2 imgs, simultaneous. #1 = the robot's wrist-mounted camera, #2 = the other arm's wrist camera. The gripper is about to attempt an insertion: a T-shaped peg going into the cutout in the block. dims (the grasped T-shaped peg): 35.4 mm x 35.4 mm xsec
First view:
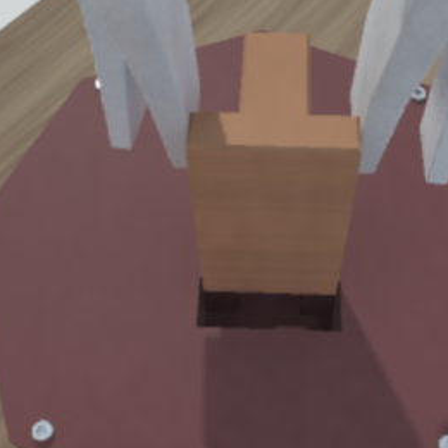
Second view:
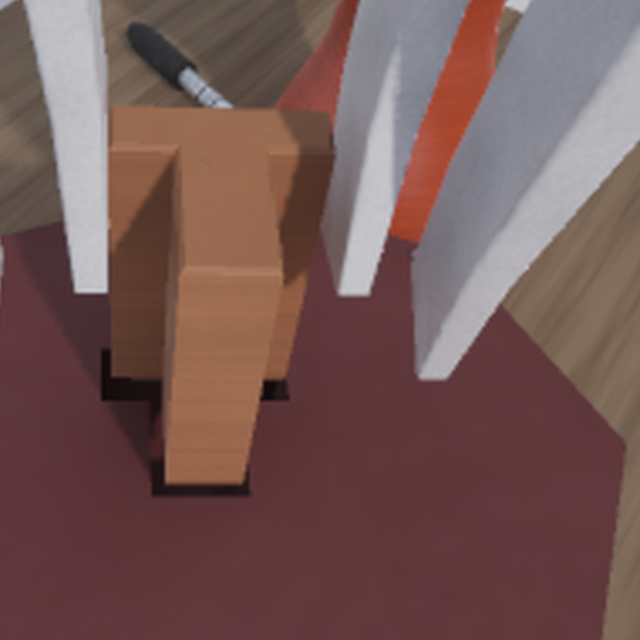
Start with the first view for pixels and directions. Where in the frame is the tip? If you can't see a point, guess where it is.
(271, 239)
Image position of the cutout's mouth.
(270, 264)
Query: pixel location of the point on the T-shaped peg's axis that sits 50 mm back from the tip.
(274, 114)
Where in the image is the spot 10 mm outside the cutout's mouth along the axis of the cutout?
(271, 248)
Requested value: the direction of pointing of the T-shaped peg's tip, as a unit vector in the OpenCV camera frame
[0.00, 0.54, 0.84]
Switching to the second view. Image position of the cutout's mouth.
(196, 418)
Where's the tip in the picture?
(199, 410)
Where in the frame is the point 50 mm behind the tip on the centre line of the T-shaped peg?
(220, 225)
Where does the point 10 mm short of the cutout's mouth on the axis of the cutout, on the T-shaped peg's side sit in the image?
(199, 386)
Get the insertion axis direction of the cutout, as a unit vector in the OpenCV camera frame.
[-0.04, 0.58, 0.81]
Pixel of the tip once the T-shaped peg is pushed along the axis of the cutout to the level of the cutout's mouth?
(197, 433)
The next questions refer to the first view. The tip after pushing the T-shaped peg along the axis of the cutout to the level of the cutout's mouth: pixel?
(270, 251)
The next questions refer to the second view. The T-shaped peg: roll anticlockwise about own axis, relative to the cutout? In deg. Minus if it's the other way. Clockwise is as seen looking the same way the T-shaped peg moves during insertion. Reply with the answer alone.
0
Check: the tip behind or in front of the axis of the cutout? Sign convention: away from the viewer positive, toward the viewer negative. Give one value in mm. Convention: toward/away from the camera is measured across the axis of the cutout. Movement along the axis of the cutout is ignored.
-4.0
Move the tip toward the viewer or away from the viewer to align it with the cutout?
away
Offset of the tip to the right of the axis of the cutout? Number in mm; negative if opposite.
0.6
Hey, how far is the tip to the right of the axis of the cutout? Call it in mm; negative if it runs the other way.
0.6
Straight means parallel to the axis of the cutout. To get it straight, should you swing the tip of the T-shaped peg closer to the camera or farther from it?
closer
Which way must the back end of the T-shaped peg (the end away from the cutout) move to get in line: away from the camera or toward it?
Away from the camera
